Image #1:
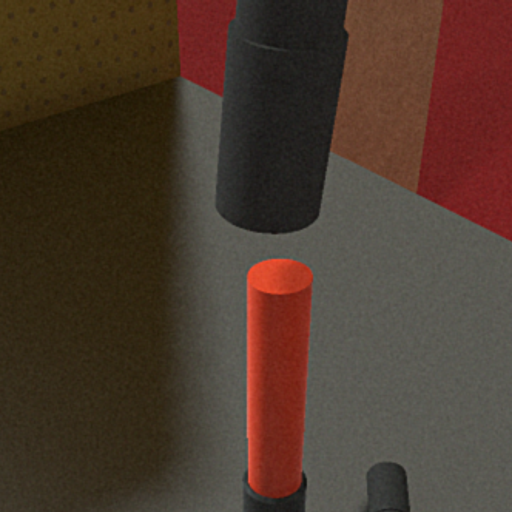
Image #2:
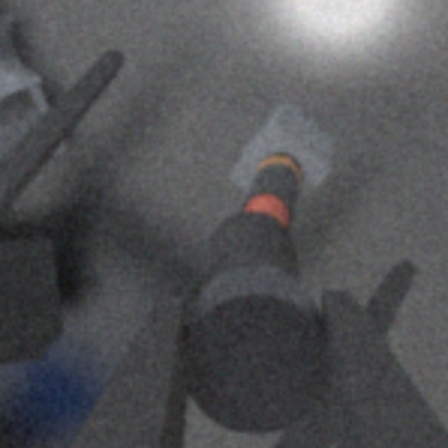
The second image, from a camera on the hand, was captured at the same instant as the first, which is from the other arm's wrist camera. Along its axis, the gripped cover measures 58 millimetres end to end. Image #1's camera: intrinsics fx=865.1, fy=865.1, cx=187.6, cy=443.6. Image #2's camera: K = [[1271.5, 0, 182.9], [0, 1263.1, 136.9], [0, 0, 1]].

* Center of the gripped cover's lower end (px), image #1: (267,208)
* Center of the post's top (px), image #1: (280,276)
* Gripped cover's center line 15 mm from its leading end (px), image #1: (279,105)
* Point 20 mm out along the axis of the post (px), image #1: (283,147)
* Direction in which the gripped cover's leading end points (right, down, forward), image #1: [-0.05, 0.73, 0.69]
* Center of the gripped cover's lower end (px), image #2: (251,250)
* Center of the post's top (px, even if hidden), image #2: (253,258)
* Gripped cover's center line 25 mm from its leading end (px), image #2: (253,291)
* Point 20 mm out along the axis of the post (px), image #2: (245,283)
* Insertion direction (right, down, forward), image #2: [0.12, -0.12, 0.99]
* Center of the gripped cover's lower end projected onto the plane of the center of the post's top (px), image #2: (255,240)
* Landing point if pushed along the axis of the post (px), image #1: (266,265)
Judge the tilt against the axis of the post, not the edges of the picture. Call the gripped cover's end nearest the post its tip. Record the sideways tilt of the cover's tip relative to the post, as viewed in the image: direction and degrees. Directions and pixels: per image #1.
Left, 6°
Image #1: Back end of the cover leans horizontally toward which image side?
Right
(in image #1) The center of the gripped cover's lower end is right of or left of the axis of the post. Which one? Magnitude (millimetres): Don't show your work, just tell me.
2.1 mm left
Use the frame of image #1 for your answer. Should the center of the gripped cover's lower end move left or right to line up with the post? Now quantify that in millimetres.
2.1 mm right
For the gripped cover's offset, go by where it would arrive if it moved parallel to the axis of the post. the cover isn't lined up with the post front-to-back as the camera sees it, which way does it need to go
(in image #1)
forward, toward the camera
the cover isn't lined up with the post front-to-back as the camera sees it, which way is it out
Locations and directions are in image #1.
back, away from the camera
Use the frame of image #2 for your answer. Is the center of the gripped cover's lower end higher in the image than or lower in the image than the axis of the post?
Higher
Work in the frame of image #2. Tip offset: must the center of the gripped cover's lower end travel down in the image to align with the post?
Yes
